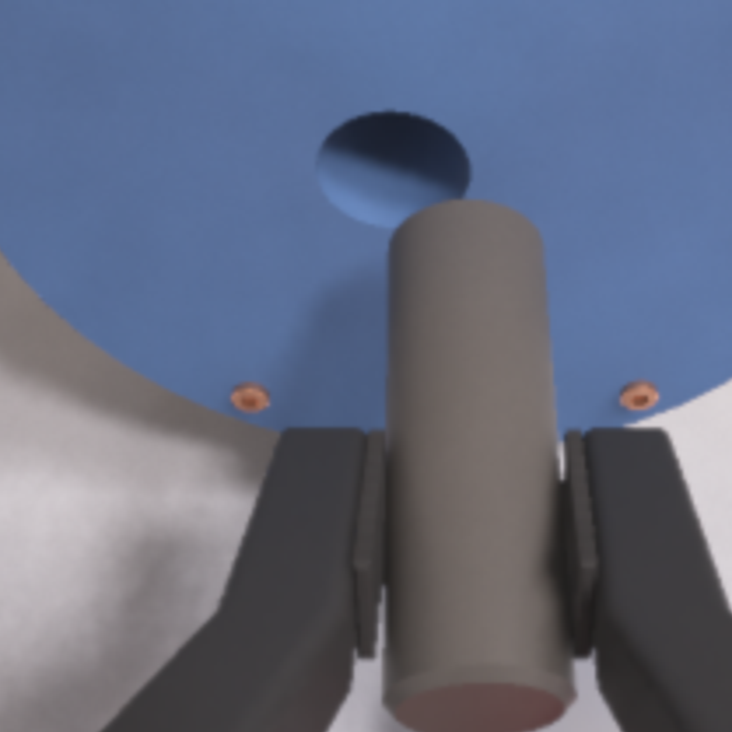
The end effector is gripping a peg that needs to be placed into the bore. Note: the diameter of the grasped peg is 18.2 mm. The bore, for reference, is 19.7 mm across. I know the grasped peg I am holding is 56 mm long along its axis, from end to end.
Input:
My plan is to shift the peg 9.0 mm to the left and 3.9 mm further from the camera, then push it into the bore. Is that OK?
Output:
Not yet. Swing the peg's tail end 4° nearer to the camera, pivoting on its tip. Then make that move, and slide it straight in.
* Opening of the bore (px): (393, 172)
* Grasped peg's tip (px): (465, 244)
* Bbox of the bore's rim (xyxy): [315, 111, 470, 227]
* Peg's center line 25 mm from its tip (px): (471, 426)
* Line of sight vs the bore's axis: 42°
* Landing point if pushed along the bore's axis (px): (465, 150)
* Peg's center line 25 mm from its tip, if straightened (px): (466, 415)
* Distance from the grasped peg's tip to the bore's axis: 9.8 mm
